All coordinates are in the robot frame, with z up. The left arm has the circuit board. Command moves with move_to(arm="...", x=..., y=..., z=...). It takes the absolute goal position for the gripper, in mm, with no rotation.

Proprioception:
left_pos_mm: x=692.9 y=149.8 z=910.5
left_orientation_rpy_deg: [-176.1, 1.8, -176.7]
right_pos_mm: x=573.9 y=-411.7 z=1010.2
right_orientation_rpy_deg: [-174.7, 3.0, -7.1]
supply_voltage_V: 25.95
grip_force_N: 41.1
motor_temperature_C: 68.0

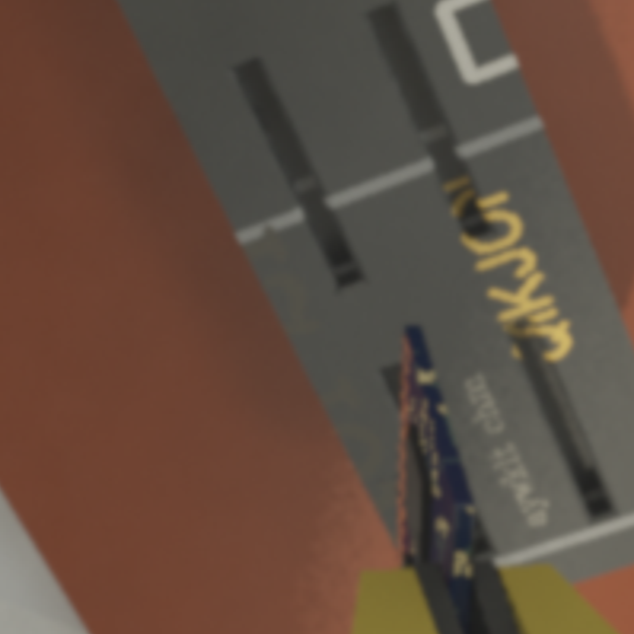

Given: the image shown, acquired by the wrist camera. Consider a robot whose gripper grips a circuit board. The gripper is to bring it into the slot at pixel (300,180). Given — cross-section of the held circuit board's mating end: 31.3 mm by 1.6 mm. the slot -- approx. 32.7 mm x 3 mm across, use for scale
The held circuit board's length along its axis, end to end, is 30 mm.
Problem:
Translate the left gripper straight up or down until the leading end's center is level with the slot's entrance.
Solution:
move_to(arm="left", x=692.9, y=149.8, z=875.2)
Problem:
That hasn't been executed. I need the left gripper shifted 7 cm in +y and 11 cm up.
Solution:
move_to(arm="left", x=692.9, y=219.8, z=1020.5)
